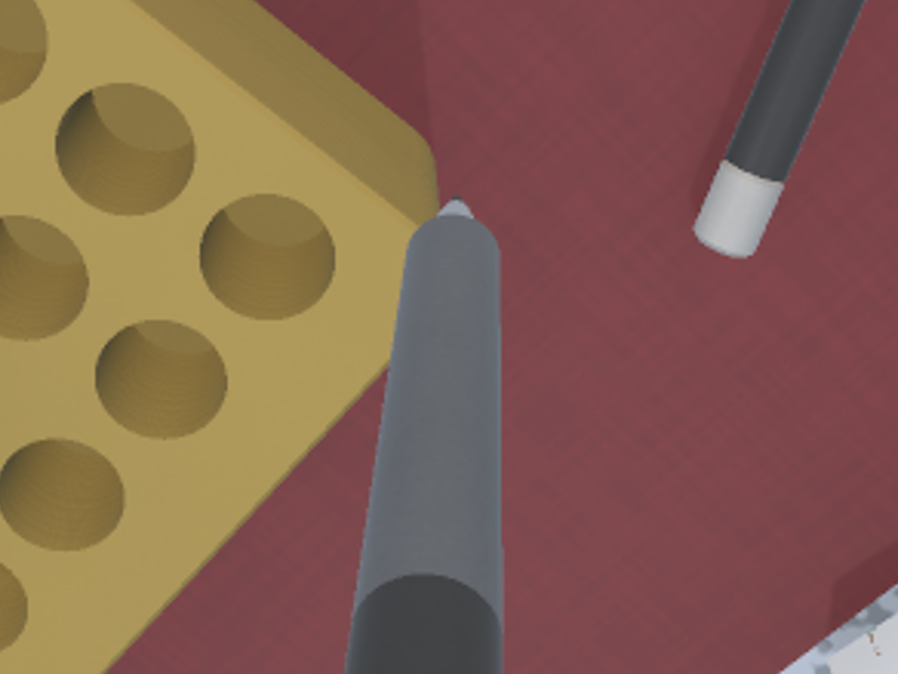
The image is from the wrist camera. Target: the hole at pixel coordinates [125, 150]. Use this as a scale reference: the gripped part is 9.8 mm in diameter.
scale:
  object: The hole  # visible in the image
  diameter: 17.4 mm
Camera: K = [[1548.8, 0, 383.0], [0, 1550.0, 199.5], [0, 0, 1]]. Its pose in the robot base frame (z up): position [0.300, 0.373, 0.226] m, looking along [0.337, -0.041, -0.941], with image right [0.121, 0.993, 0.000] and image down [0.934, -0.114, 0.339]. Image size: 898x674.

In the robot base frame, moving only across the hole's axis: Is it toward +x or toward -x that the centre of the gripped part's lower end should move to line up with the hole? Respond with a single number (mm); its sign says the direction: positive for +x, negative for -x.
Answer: -5.9

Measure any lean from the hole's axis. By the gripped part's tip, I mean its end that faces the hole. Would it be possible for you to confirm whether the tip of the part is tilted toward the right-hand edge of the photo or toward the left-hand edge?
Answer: It is tilted toward the right-hand edge.

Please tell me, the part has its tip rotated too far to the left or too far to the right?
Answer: Too far to the right.

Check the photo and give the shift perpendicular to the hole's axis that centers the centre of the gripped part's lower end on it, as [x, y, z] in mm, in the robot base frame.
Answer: [-5.9, -40.0, 0.0]

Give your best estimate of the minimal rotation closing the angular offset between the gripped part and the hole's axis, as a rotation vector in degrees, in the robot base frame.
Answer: [-4, 1, 0]

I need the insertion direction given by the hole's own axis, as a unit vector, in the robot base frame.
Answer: [0.00, 0.00, -1.00]

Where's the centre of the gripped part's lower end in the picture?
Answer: (456, 199)

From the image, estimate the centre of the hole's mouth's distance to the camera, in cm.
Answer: 19.5 cm

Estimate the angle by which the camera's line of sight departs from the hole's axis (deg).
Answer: 20.3

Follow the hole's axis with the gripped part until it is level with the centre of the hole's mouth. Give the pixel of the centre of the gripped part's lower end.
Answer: (451, 158)
